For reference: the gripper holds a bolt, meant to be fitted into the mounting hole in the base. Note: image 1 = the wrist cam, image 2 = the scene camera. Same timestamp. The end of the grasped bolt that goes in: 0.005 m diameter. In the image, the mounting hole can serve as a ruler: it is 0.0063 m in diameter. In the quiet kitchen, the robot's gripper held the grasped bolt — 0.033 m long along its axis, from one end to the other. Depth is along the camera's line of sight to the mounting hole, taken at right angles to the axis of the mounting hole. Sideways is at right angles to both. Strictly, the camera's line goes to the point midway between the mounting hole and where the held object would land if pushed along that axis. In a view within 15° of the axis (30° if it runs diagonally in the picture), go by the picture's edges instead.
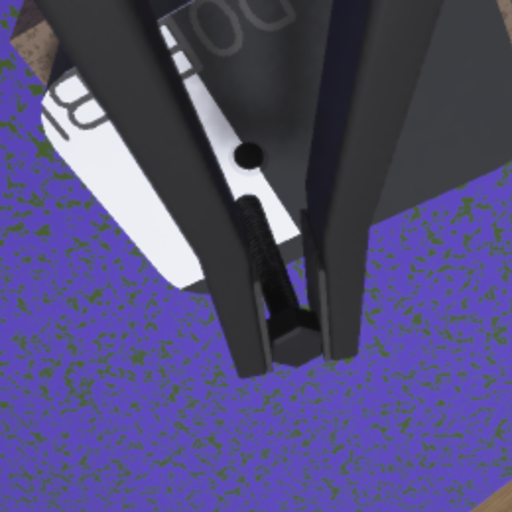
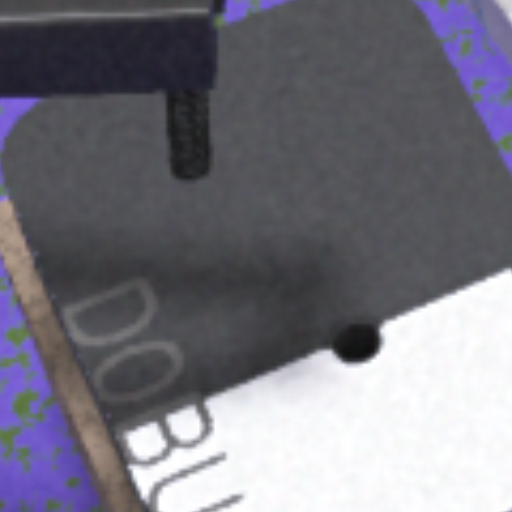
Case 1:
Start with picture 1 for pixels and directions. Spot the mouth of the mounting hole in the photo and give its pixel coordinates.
(248,158)
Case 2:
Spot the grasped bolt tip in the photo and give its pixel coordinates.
(246,205)
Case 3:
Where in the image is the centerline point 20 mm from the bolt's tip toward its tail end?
(276,288)
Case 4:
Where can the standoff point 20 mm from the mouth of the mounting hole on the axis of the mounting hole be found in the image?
(249,216)
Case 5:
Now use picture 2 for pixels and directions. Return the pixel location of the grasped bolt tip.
(190,168)
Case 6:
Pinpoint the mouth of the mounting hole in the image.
(356,339)
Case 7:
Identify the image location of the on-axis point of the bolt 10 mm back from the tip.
(187,106)
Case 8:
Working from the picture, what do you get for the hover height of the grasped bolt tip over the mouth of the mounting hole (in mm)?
37.4 mm
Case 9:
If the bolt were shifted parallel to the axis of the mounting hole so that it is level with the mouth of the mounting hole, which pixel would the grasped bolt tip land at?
(244,339)
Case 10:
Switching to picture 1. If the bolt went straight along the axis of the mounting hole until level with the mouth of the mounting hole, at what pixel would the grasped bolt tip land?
(246,92)
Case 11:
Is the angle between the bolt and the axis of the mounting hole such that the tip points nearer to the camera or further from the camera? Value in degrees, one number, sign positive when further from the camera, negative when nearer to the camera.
-5
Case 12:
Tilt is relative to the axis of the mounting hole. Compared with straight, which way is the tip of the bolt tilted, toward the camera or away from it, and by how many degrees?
Toward the camera, 5°
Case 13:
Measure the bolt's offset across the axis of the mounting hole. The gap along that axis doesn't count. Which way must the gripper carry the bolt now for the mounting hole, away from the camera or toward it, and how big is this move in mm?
Away from the camera, 14.1 mm.
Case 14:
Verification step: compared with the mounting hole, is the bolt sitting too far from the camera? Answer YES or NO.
NO
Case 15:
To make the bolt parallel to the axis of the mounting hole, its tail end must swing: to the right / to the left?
Left
